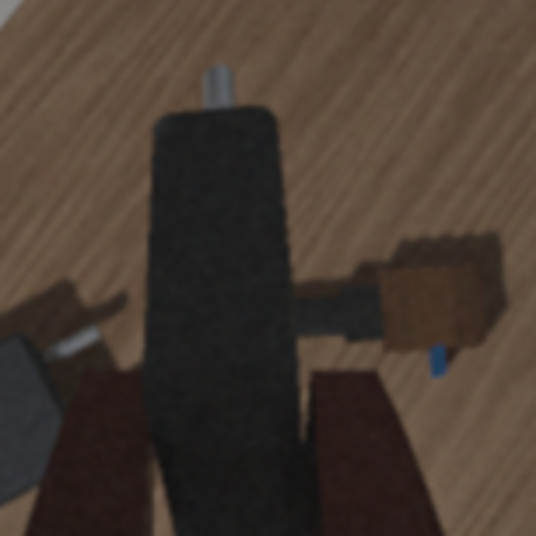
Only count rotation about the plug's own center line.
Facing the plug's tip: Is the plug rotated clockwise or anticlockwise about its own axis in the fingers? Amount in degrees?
6.4° clockwise

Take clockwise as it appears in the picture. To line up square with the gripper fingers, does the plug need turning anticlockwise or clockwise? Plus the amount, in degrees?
6.4° clockwise

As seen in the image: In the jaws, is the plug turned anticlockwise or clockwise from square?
Anticlockwise
